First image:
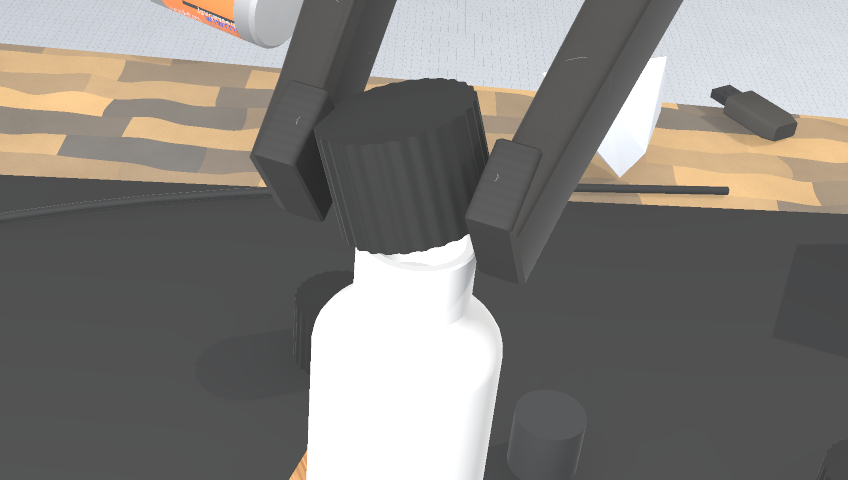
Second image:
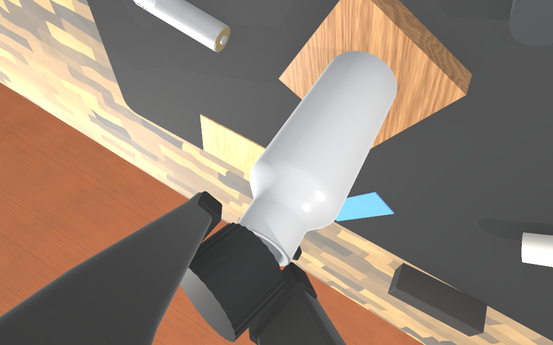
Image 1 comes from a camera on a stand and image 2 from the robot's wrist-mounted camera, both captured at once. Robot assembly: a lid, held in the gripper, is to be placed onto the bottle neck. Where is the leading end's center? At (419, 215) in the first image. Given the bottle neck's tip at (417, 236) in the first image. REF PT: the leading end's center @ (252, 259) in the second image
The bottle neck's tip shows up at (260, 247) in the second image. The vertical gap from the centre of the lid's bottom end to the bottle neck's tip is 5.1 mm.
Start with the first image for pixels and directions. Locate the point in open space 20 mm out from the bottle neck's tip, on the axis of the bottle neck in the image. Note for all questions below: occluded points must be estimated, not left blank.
(426, 149)

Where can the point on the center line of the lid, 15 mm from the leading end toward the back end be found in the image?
(403, 145)

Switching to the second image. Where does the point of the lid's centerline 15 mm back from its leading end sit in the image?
(220, 286)

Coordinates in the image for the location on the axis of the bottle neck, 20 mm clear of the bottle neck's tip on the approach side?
(230, 296)

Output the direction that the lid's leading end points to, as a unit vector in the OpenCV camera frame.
[0.68, -0.46, 0.57]

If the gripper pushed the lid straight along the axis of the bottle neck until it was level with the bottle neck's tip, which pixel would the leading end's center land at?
(259, 247)

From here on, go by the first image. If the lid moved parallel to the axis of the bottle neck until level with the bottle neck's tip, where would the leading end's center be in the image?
(417, 236)

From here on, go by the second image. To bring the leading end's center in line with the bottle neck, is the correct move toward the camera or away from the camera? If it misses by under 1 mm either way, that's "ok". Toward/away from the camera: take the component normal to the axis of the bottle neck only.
ok

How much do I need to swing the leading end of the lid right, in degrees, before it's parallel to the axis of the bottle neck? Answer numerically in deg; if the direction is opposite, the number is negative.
-16.9

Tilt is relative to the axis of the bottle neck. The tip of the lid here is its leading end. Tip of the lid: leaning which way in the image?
Right

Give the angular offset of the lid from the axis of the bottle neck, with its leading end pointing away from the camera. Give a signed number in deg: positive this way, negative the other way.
7.0
